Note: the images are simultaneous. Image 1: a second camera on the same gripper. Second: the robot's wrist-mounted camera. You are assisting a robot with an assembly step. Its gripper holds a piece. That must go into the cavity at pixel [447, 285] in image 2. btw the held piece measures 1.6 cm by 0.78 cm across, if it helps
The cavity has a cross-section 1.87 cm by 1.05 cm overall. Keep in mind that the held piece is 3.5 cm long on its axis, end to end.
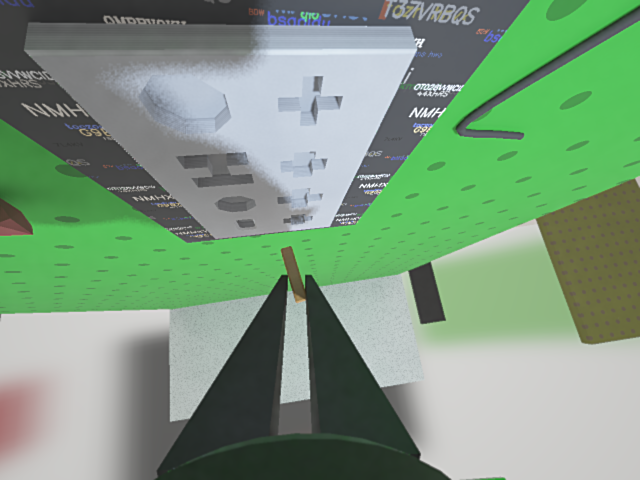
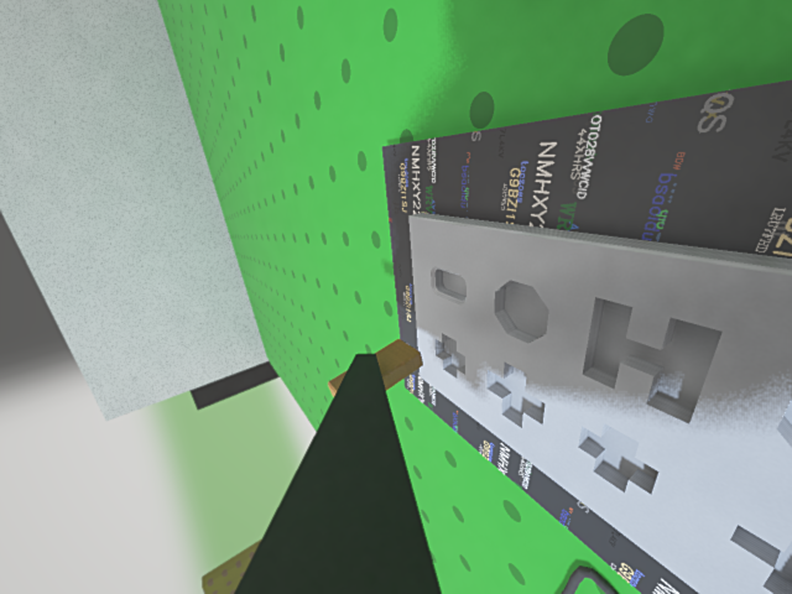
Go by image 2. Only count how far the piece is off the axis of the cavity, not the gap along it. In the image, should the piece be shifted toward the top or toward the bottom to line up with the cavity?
Toward the top

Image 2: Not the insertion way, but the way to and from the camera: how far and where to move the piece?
15 mm closer to the camera

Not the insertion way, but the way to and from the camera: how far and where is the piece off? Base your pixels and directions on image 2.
15 mm too far from the camera

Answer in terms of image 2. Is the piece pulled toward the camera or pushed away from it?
pushed

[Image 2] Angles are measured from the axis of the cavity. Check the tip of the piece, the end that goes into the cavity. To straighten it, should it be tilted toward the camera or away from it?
Away from it

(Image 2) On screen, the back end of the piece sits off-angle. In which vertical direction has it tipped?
Down

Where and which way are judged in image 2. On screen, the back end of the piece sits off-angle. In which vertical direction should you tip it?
Up
